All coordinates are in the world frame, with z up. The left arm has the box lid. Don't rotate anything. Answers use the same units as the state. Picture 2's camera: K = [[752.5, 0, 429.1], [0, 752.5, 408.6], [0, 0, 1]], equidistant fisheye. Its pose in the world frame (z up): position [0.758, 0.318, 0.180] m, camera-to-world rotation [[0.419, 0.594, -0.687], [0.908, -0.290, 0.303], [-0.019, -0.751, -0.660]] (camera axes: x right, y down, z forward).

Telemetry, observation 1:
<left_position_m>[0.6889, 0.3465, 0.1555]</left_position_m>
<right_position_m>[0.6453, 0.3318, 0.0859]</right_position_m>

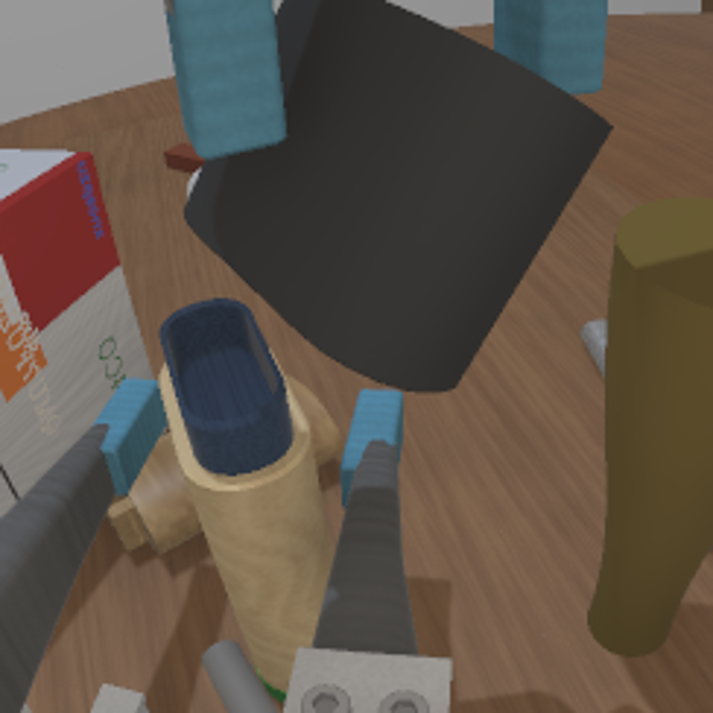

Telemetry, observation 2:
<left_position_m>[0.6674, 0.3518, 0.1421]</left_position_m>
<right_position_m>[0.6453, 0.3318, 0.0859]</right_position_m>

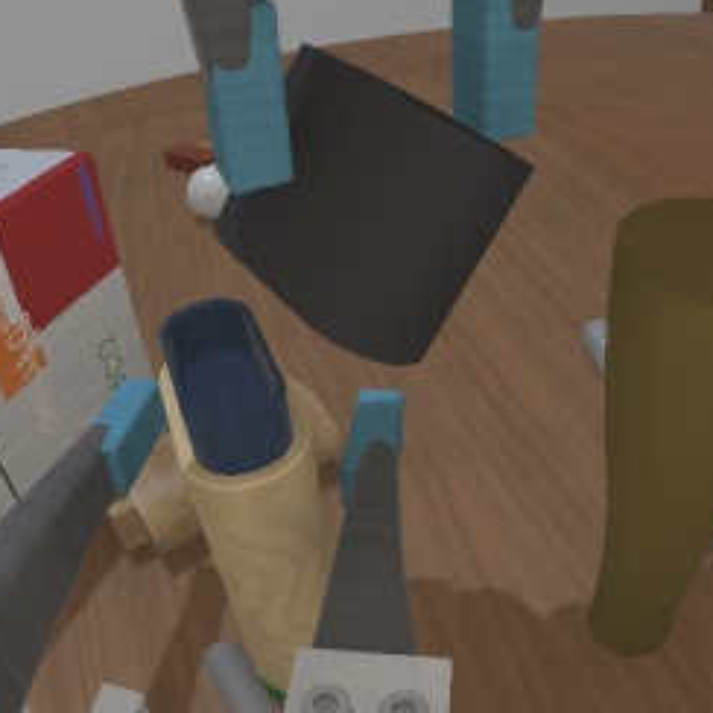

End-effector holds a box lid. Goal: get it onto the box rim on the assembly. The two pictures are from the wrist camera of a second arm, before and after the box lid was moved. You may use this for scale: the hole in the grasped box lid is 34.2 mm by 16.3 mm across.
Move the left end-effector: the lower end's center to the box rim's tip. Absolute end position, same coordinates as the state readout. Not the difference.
[0.6665, 0.3363, 0.1345]

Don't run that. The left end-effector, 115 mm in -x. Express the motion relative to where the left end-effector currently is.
[-0.1150, 0.0000, 0.0000]

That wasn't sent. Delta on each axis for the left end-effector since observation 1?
[-0.0215, 0.0053, -0.0134]
